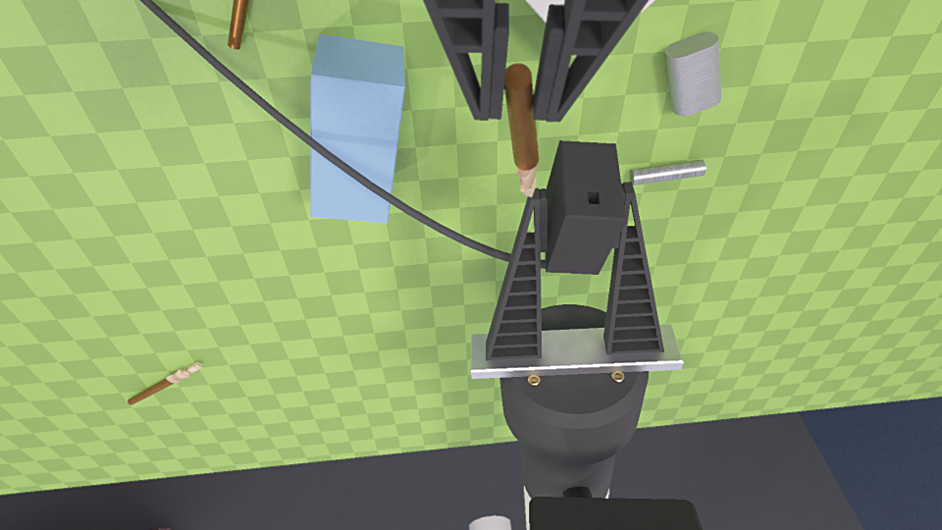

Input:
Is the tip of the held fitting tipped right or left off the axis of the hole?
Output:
Right
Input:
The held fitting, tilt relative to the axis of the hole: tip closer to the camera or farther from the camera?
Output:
Farther
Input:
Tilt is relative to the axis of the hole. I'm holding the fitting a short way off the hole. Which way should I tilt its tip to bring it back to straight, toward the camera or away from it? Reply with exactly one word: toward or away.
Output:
toward
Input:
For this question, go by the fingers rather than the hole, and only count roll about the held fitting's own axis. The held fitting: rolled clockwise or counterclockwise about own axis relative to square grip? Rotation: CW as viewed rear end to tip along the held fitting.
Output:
Clockwise
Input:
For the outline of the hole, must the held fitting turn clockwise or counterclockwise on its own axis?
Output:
Counterclockwise
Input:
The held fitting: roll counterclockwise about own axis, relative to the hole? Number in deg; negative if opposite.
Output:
-20
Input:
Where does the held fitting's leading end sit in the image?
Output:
[529, 189]
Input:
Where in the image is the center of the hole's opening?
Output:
[593, 197]
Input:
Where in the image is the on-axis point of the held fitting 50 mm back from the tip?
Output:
[522, 123]
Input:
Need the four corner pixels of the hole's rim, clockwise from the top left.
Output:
[587, 190], [598, 191], [599, 203], [588, 203]
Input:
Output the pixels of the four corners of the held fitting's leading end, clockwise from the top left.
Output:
[527, 182], [536, 185], [531, 197], [523, 194]
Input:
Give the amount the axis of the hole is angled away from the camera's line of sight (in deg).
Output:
39°
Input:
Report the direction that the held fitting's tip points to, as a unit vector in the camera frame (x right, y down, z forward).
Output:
[0.13, 0.15, 0.98]
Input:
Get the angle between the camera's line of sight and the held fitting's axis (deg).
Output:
16°
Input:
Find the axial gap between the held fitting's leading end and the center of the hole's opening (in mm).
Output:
1.2 mm
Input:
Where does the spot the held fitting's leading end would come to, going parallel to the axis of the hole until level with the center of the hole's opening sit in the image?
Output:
[529, 192]
